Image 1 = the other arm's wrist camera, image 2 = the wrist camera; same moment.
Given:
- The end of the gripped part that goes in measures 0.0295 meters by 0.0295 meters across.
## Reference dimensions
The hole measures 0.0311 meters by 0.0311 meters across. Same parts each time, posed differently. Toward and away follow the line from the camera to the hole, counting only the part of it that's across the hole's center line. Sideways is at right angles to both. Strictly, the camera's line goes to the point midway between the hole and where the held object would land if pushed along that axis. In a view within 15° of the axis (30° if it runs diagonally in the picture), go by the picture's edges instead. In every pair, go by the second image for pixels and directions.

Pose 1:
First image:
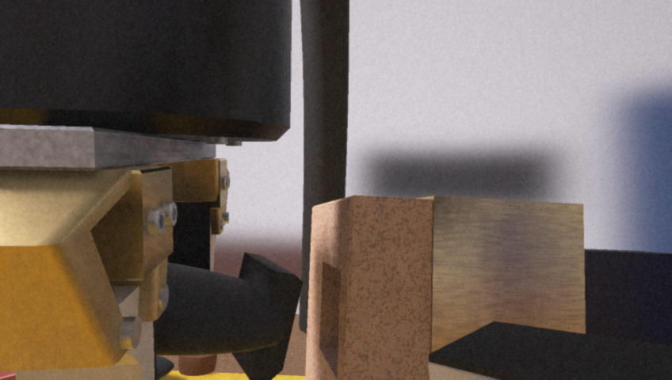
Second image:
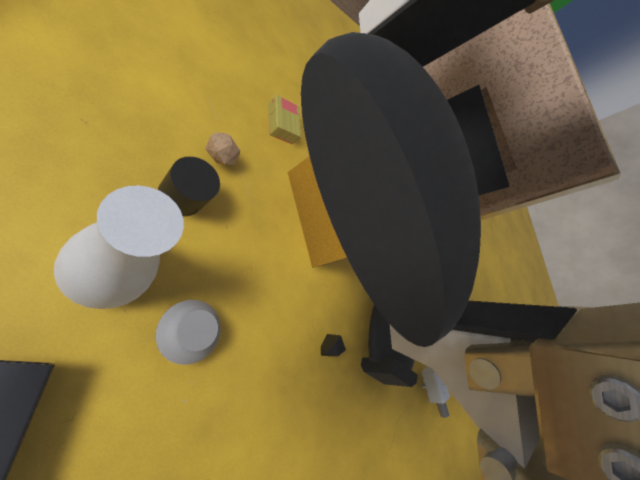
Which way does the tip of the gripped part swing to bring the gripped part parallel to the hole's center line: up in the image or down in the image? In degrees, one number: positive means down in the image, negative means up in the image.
8
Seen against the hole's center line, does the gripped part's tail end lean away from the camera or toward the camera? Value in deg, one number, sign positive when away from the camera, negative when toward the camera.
-19
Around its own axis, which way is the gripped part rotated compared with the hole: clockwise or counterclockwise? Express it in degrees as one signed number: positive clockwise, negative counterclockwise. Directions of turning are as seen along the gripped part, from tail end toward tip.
5
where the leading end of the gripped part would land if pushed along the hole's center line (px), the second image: (464, 158)
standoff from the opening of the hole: 17.4 mm

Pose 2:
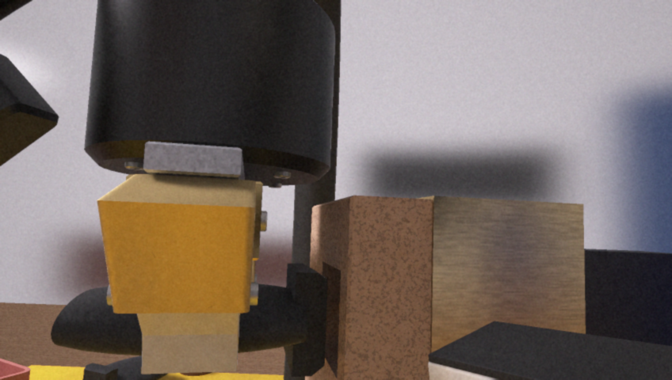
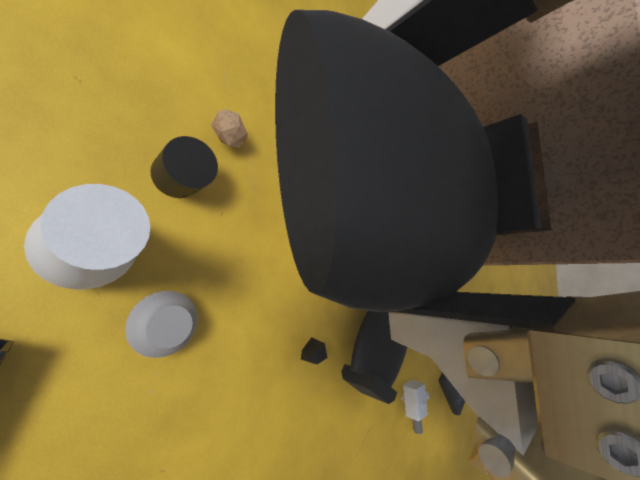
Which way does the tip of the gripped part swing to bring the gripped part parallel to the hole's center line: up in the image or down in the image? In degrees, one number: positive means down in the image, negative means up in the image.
0
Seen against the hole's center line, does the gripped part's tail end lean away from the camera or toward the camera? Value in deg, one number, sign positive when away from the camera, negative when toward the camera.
0
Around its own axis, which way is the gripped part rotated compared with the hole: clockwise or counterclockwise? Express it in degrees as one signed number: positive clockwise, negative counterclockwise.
0
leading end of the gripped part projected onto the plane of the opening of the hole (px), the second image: (485, 187)
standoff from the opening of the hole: 3.2 mm

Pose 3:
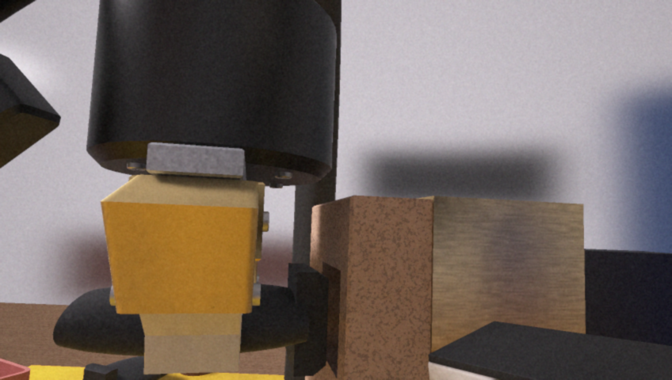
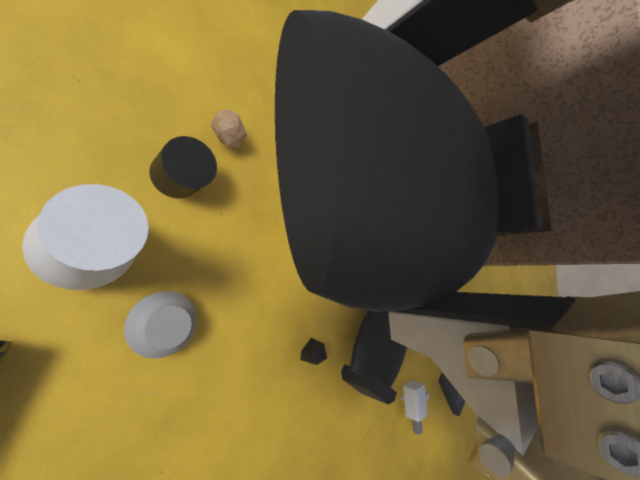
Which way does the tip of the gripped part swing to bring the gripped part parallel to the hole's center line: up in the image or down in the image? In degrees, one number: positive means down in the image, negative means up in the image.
0
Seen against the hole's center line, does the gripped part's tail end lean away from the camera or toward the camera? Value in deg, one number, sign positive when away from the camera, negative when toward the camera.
0
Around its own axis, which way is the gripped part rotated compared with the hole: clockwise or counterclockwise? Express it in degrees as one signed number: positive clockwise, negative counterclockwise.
0
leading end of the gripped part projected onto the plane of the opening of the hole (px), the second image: (485, 187)
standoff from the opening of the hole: 2.8 mm

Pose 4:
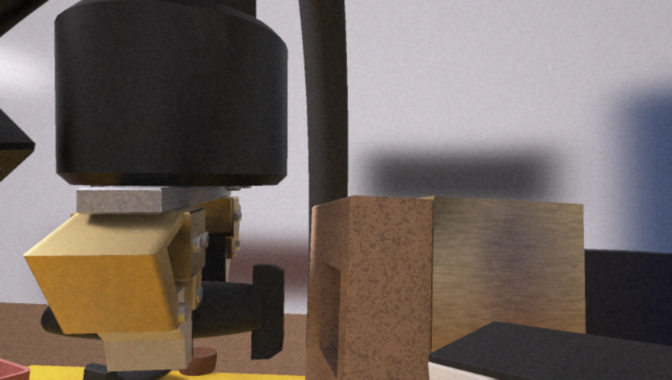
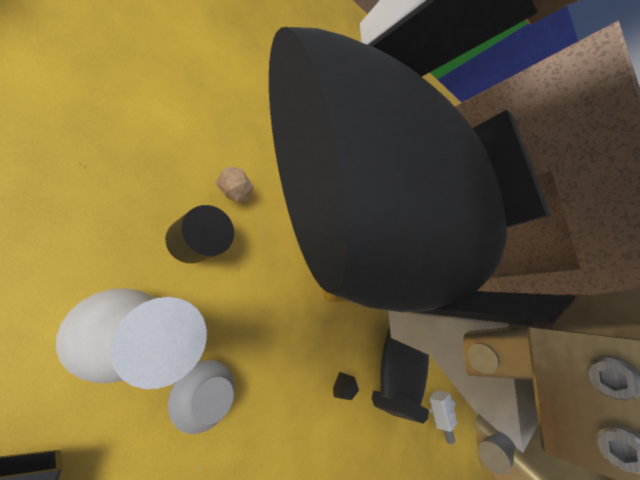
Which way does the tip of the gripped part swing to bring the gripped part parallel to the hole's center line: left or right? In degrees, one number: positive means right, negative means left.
-4
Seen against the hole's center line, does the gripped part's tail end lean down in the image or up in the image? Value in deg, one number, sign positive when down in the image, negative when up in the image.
-5
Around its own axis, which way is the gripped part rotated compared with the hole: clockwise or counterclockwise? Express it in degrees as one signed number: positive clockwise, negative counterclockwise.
-4
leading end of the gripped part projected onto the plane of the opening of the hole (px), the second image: (493, 186)
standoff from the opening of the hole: 13.6 mm

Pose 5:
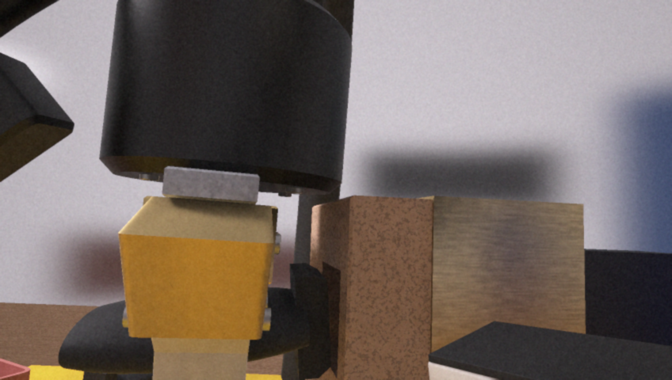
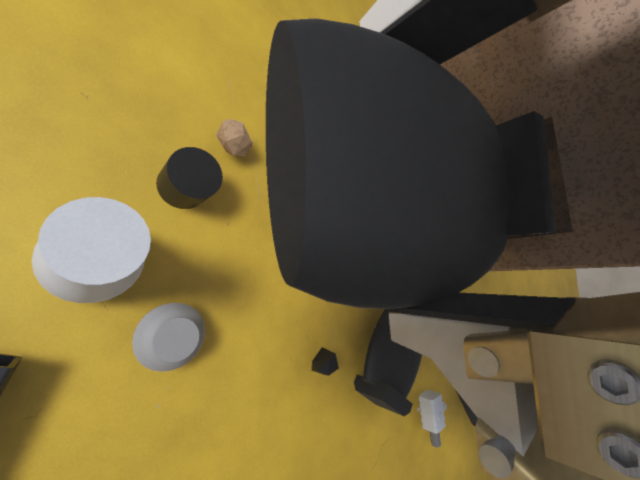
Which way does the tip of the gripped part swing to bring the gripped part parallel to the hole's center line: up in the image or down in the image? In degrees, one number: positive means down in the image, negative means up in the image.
0
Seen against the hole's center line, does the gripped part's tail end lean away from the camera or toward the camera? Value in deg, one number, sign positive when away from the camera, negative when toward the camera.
6
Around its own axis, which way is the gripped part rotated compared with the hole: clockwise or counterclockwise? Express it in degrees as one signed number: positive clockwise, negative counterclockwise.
2
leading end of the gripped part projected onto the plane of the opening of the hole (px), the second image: (498, 188)
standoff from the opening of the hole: 1.8 mm
